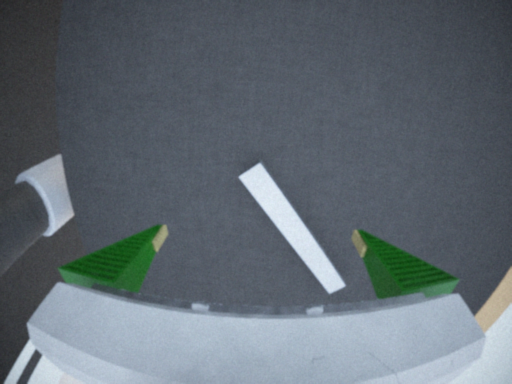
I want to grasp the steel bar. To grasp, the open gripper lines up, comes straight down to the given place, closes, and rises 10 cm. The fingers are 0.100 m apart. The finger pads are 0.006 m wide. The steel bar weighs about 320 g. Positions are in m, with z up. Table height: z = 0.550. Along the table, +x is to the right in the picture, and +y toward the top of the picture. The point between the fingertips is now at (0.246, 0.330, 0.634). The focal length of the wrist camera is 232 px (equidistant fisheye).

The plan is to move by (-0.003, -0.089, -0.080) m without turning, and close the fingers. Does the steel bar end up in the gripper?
No

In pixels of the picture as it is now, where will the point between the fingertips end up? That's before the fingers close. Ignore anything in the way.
(257, 259)

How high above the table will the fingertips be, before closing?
0.003 m

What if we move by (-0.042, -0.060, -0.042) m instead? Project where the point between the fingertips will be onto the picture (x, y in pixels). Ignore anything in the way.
(208, 262)

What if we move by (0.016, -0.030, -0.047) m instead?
(281, 230)

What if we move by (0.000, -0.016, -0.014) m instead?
(259, 241)

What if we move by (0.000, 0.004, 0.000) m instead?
(259, 227)

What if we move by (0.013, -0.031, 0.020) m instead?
(284, 303)

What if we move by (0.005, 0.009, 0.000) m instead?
(270, 219)

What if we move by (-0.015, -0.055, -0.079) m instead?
(244, 232)

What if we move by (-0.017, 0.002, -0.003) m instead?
(228, 226)
